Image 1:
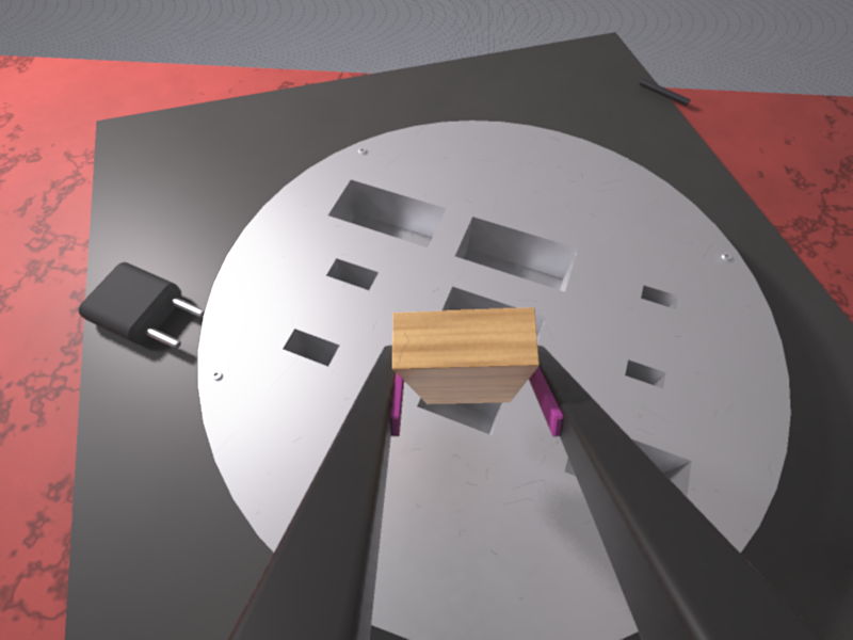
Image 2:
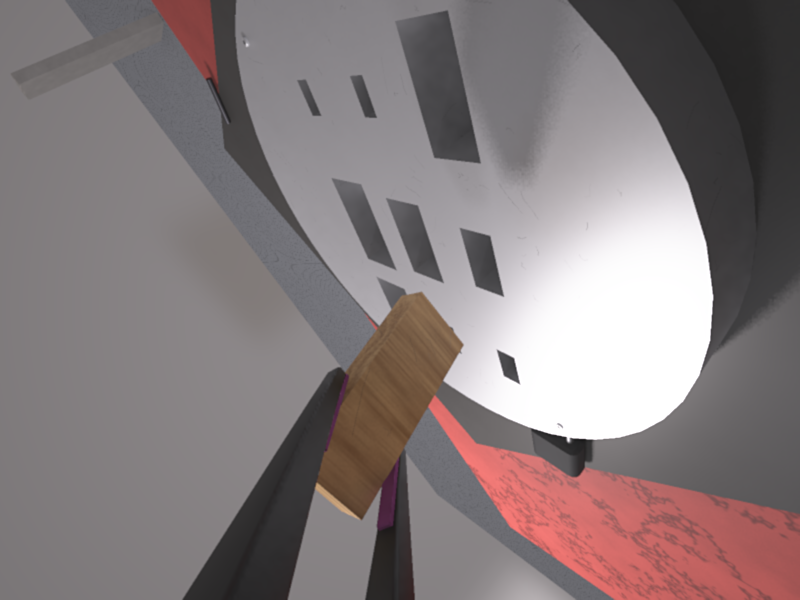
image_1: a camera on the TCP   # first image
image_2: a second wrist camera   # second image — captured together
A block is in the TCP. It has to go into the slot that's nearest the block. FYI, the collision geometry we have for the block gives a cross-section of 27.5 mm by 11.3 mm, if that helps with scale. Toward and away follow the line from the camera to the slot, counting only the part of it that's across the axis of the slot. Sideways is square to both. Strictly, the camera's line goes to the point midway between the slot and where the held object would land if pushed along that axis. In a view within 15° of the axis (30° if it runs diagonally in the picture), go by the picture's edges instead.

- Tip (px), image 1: (467, 386)
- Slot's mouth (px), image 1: (460, 403)
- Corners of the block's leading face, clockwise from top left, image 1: (426, 370), (508, 368), (510, 402), (427, 404)
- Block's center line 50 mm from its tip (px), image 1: (465, 357)
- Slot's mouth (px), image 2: (482, 263)
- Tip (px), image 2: (433, 320)
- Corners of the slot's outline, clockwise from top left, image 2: (459, 227), (490, 235), (504, 297), (475, 286)
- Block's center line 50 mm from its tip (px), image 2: (358, 433)
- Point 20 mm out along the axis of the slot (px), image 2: (451, 292)
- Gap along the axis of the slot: 36.3 mm
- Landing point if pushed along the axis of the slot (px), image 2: (493, 263)
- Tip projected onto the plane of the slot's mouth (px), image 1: (460, 418)
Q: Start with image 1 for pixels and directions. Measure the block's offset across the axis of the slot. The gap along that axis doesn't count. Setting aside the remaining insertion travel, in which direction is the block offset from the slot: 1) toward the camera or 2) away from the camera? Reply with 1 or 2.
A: 1
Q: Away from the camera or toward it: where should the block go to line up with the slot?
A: Away from it
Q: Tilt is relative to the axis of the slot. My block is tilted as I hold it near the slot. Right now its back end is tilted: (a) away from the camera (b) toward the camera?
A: b
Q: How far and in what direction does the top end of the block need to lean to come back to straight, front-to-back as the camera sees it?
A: 14° away from the camera
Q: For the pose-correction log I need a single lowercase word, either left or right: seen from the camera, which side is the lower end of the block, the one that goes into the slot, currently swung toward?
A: right
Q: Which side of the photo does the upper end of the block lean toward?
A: The left.
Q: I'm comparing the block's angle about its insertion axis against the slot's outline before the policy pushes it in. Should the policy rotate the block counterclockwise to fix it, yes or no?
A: No.
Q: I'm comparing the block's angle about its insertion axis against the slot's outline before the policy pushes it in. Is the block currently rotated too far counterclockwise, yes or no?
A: Yes.
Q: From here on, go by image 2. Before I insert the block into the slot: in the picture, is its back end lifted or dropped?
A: Dropped
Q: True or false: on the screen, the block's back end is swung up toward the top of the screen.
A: False
